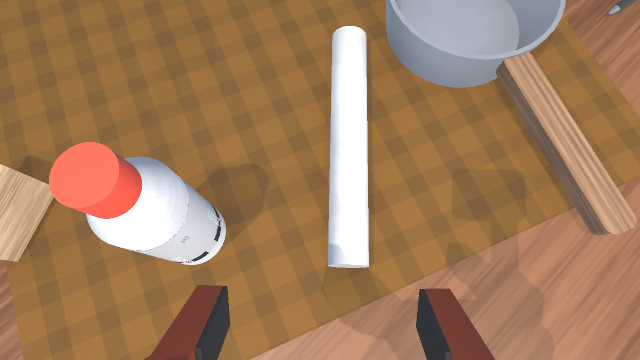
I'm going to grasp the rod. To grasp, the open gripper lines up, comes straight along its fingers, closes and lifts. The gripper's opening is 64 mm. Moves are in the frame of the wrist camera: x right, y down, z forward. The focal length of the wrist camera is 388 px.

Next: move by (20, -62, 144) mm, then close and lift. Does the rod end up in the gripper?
No.

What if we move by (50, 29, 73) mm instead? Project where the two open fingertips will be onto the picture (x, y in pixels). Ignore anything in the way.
(356, 314) and (477, 316)
